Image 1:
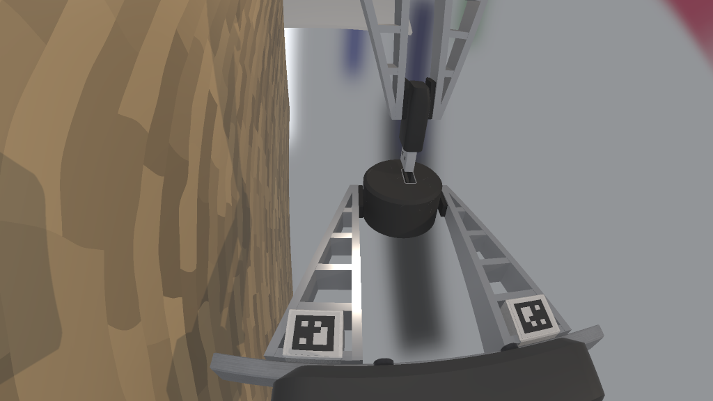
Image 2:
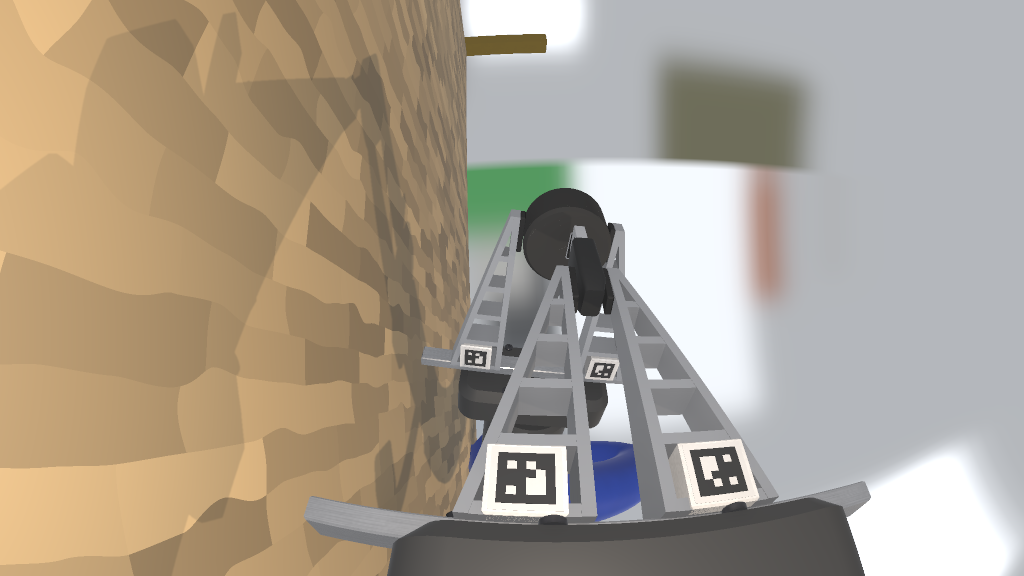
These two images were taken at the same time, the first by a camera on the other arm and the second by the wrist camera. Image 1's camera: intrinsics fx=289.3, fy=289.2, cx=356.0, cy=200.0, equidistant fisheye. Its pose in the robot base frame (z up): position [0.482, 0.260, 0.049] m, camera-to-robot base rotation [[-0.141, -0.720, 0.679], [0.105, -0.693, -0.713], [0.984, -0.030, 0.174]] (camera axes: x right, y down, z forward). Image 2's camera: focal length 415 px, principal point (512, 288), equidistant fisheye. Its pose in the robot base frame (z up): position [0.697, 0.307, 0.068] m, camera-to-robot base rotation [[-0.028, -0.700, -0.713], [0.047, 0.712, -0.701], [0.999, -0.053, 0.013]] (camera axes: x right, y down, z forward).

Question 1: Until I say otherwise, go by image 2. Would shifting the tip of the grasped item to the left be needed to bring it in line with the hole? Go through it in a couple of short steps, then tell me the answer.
Leading end at (577, 237), hole at (574, 246)
Gap along the axis ≈ 2.6 mm
Pushed straight in, it lands at (576, 234)
Its miss has a component of 3.7 px to the right
Scale that way ≈ 2.32 px/mm
Offset = 3.7 / 2.32 = 1.6 mm
Answer: Yes

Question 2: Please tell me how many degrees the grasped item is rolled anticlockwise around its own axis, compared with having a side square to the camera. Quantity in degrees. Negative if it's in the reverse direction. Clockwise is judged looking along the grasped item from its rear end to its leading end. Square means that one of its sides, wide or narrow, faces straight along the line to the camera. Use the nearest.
-21

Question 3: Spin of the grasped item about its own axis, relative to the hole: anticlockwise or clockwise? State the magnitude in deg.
2° anticlockwise

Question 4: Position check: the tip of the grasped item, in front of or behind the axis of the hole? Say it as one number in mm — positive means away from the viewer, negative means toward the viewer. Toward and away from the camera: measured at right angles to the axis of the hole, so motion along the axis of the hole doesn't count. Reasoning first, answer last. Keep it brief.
Image 2: leading end at (577, 237), hole at (574, 246)
Image 1: leading end at (406, 165), hole at (408, 175)
Let g be the gap along the axis, d the offset away from image 2's camera, and s the offset to the right in image 2
s ≈ 1.6 mm
In image 2 it looks -3.3 mm out along the axis: 0.52 g + 0.85 d - 0.01 s = -3.3
In image 1 it looks 5.1 mm out along the axis: 0.85 g - 0.44 d + 0.29 s = 5.1
Solving: g = 2.6 mm, d = -5.5 mm
Answer: -5.5

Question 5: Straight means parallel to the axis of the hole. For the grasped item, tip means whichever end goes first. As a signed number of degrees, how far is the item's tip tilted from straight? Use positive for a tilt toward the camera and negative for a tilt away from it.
+3°

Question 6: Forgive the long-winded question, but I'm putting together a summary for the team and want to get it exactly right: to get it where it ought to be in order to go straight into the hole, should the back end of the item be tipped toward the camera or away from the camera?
Toward

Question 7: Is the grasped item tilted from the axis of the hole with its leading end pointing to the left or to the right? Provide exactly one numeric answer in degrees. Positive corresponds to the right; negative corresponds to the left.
-1
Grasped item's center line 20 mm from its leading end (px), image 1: (412, 129)
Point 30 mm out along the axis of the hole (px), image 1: (415, 118)
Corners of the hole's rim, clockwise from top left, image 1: (401, 169), (411, 169), (416, 183), (405, 183)
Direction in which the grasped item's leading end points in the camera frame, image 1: [-0.04, 0.77, 0.63]
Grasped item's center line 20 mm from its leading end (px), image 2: (583, 265)
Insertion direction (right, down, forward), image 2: [0.04, -0.59, 0.80]
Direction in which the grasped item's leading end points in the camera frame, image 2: [0.00, -0.62, 0.78]
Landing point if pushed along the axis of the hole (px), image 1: (406, 169)

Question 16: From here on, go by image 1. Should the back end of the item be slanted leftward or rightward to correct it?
It should be slanted leftward.

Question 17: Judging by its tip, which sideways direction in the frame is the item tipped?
Left
